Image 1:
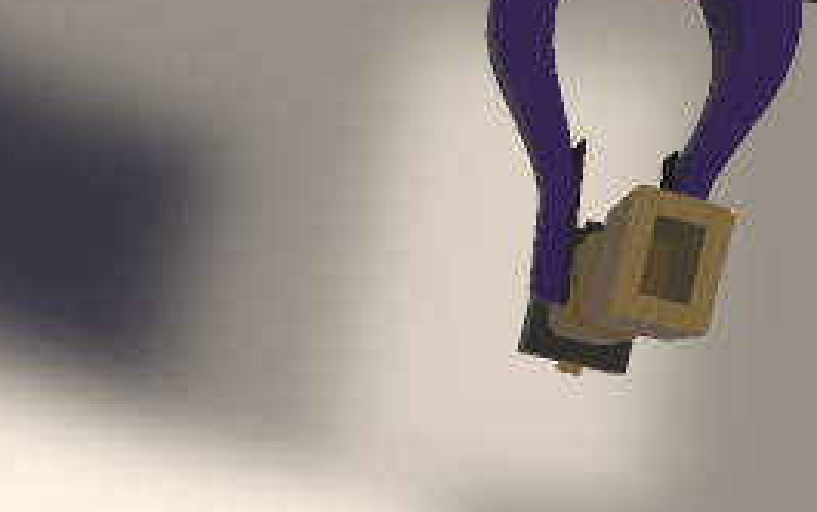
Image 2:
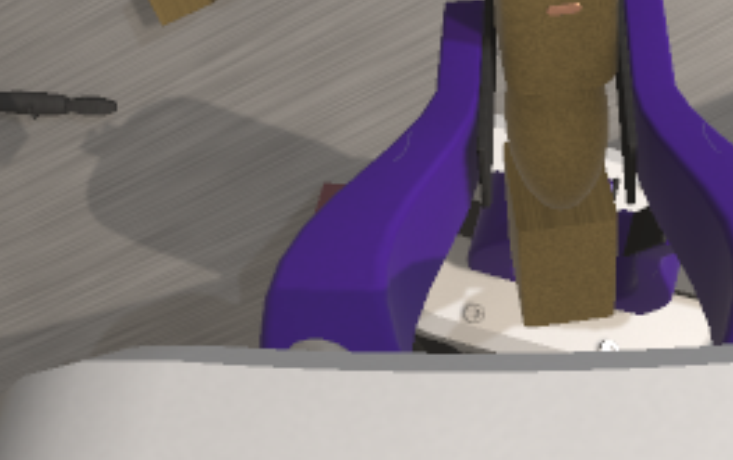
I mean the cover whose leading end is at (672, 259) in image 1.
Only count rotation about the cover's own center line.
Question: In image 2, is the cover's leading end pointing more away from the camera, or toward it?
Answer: Away
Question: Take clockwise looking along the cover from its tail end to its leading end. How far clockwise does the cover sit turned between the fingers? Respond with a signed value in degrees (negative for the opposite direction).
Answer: -8
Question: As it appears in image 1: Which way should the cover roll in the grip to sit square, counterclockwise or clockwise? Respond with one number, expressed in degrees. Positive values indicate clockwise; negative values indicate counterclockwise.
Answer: -8
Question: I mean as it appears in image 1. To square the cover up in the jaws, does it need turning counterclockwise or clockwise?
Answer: Counterclockwise
